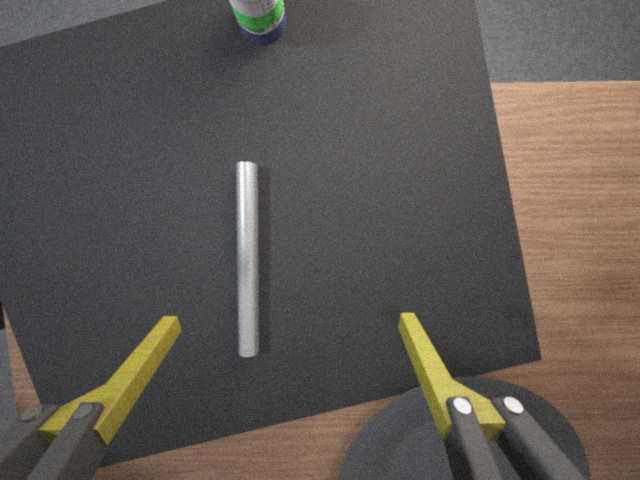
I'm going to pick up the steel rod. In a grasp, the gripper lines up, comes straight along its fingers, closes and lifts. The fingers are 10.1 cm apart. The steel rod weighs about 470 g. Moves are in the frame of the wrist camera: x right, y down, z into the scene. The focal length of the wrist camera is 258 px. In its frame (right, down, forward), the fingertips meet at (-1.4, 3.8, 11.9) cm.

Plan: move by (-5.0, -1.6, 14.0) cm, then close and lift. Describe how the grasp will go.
It's held firmly, and lifts cleanly.
